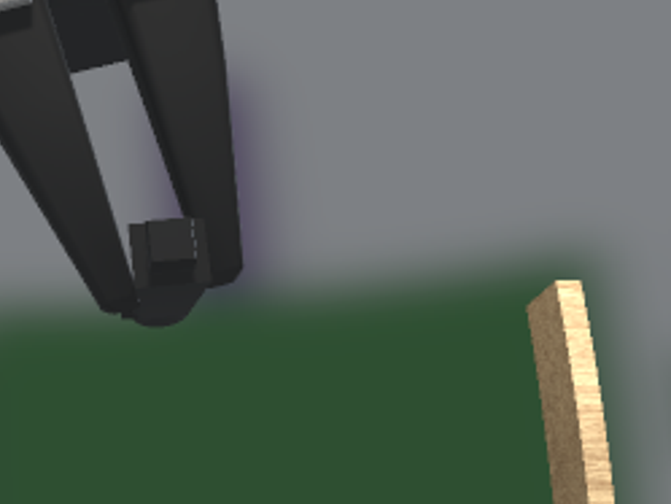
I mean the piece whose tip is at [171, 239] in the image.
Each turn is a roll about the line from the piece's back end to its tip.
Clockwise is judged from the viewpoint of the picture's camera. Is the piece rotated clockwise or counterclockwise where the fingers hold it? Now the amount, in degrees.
clockwise, 10.5°
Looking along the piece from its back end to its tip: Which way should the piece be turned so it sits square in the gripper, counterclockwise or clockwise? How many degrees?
clockwise, 10.5°
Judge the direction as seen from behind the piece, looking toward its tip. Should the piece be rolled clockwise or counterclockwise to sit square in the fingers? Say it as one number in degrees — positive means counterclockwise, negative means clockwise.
-10.5
